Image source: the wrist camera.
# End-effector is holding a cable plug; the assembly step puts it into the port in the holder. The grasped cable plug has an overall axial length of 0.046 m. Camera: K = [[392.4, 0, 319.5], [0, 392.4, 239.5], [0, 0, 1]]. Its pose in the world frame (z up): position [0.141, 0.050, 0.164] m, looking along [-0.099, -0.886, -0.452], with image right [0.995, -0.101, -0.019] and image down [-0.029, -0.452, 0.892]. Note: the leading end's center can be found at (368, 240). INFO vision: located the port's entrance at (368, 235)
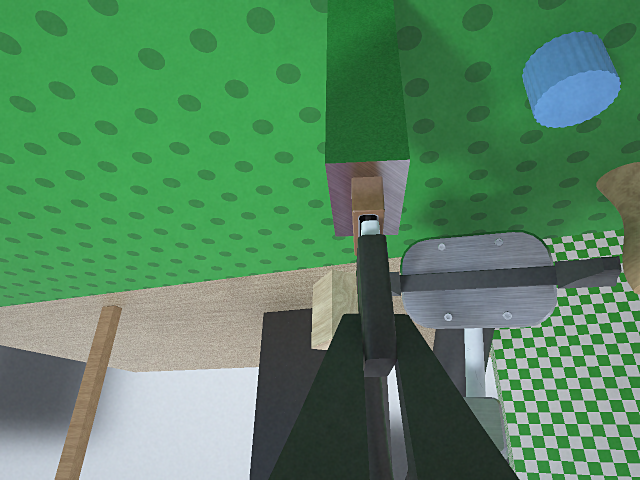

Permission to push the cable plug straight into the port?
Not yet. Roll the cable plug 2° counterclockwise, as seen from its back end. Then guide it straight in.
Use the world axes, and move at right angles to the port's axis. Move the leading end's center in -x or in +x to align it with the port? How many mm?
0 mm
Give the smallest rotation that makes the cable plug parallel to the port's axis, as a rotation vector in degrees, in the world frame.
[0, -2, 0]
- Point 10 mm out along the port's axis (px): (369, 260)
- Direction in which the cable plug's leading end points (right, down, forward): [-0.01, -0.89, 0.46]
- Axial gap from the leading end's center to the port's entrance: 2 mm
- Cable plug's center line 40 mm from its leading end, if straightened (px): (372, 348)
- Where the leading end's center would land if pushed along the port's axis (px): (368, 235)
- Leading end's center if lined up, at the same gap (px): (368, 241)
